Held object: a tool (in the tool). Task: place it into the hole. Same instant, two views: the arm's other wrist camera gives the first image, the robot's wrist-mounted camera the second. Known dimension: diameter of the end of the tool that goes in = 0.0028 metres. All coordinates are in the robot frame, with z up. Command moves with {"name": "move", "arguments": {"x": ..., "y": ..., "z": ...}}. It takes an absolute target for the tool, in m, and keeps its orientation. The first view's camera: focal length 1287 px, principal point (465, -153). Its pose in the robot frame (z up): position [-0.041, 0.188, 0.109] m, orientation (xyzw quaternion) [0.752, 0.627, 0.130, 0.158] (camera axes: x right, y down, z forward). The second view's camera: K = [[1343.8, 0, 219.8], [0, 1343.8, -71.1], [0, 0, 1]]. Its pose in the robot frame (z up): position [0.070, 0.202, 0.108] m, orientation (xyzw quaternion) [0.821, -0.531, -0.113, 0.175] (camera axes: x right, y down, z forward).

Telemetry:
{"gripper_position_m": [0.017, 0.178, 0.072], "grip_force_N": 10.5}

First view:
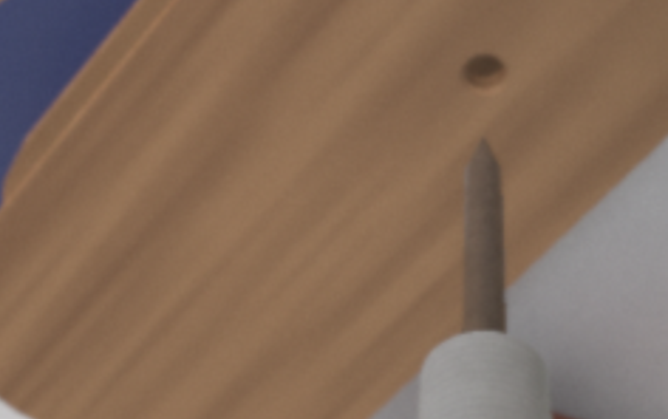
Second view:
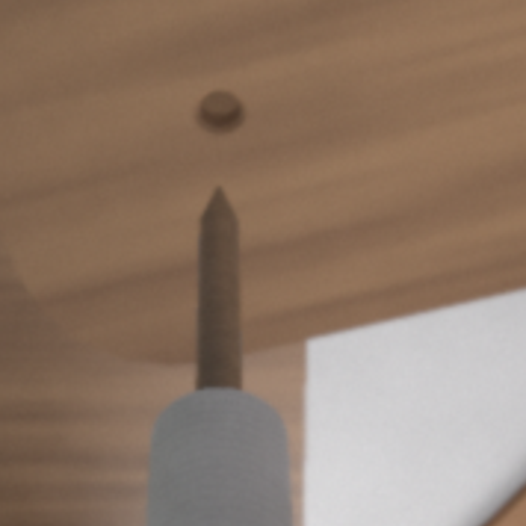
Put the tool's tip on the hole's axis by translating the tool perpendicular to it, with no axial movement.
{"name": "move", "arguments": {"x": 0.018, "y": 0.178, "z": 0.072}}
